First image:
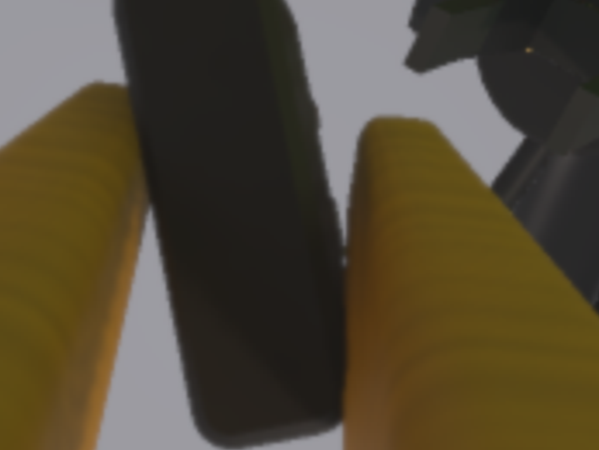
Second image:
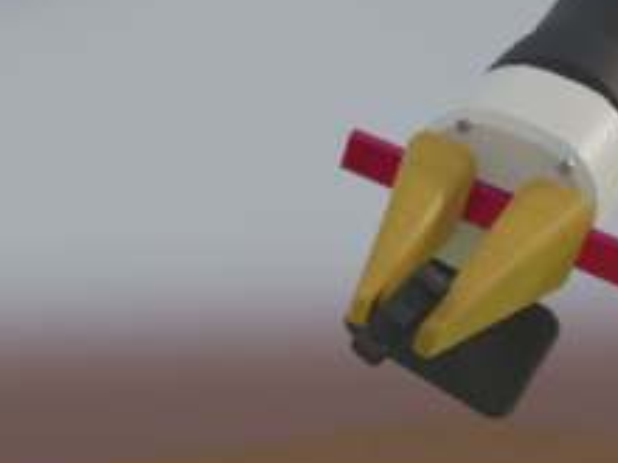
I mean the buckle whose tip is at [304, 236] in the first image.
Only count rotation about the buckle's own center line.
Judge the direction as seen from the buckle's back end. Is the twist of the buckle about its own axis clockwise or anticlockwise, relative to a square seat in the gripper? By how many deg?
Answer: 18.0° anticlockwise
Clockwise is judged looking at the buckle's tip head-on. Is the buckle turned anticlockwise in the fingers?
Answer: no
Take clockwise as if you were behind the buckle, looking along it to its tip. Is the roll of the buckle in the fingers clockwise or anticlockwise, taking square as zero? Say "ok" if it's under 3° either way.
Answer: anticlockwise
